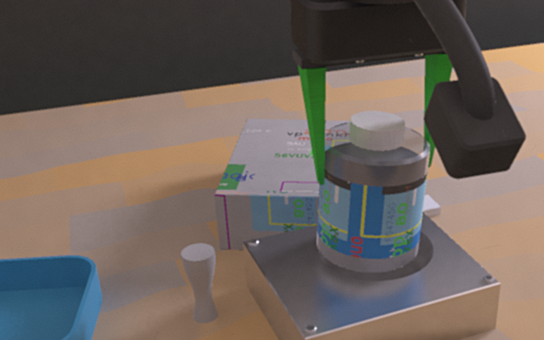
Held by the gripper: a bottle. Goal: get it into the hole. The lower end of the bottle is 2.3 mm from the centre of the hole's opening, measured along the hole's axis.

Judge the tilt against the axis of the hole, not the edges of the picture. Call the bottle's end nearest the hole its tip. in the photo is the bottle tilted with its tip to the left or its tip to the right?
left
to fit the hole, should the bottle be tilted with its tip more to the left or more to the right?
right
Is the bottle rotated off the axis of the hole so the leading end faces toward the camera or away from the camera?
Toward
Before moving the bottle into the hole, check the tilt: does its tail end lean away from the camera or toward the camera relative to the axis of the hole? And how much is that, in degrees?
Away, 1.5°
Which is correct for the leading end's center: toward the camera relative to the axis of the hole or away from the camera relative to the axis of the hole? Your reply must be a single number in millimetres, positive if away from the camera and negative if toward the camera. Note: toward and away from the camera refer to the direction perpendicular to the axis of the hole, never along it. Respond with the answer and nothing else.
-2
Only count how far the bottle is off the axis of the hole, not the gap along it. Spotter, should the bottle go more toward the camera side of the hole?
No
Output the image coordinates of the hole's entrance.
(376, 248)
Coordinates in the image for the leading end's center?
(367, 247)
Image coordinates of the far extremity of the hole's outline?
(376, 219)
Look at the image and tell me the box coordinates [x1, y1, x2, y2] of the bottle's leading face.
[319, 223, 414, 272]
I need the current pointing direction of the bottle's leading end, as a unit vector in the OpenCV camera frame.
[-0.08, 0.87, 0.48]
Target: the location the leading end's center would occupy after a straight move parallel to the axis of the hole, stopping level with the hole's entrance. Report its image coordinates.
(367, 250)
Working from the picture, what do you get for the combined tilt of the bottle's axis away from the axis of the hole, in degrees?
4.0°
